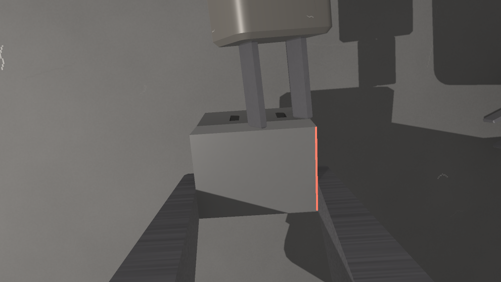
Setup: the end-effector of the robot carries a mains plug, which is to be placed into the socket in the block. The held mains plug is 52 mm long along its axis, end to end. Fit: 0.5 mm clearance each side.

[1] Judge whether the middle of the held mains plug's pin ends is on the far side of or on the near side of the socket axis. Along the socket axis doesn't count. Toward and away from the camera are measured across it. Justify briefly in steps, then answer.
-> Tip at [280, 122], socket at [257, 116]
Gap along the axis ≈ 0.7 mm
Pushed straight in, it lands at [280, 125]
Its miss has a component of 10.2 px to the near side
Scale that way ≈ 0.82 px/mm
Offset = 10.2 / 0.82 = 12.4 mm
Answer: near side

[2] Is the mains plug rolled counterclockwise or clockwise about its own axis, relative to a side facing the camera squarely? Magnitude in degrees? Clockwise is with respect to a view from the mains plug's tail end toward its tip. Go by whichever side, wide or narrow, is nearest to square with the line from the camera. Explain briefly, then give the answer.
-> Across its tip, its midline runs from [254, 127] to [304, 117]
Square to the camera, that would run from [251, 125] to [310, 119]
So it's rolled about 32° counterclockwise
Answer: counterclockwise, 32 deg

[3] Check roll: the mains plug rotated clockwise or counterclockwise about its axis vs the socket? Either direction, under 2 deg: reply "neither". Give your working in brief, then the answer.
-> Across its tip, its midline runs from [254, 127] to [304, 117]
Matched to the socket, that would run from [251, 125] to [310, 118]
So it's rolled about 27° counterclockwise
Answer: counterclockwise

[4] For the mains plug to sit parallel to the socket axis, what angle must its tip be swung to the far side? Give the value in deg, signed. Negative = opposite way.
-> 4

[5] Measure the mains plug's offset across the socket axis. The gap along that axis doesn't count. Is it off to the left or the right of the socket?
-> right

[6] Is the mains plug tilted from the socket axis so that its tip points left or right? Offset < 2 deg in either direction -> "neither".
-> right

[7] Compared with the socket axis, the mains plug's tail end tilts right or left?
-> left
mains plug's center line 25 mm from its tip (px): [269, 12]
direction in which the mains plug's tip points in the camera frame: [0.12, 0.97, 0.20]
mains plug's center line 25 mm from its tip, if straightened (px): [276, 10]
